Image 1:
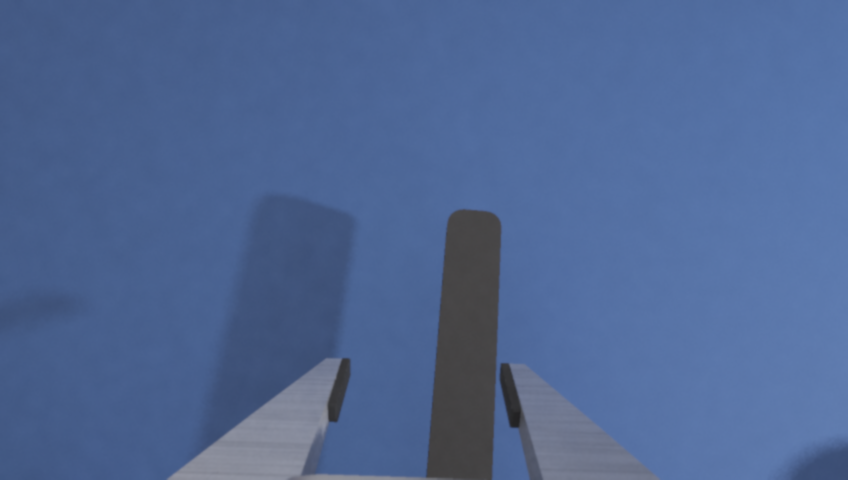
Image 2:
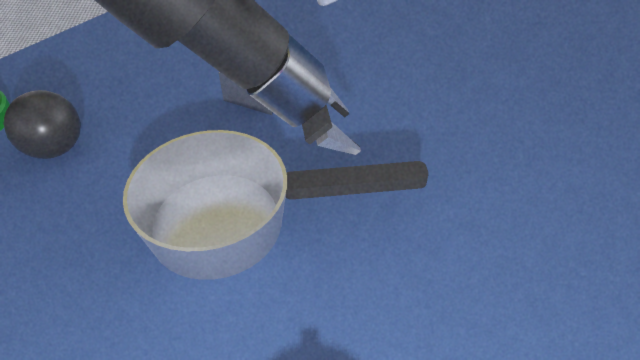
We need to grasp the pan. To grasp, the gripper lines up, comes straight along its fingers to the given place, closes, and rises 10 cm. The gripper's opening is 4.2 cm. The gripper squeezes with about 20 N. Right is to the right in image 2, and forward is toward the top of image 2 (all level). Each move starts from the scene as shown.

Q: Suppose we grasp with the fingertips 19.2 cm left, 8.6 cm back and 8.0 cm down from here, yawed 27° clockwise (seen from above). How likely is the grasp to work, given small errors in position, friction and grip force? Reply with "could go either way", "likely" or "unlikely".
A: unlikely

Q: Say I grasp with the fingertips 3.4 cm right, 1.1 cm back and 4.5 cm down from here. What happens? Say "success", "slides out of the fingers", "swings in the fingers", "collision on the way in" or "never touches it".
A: swings in the fingers

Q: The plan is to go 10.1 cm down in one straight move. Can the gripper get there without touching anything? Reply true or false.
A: false

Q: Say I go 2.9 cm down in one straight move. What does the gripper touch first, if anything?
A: Nothing

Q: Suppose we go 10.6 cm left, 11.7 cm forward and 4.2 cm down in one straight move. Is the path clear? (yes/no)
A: yes

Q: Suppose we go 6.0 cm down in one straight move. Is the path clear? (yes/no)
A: no
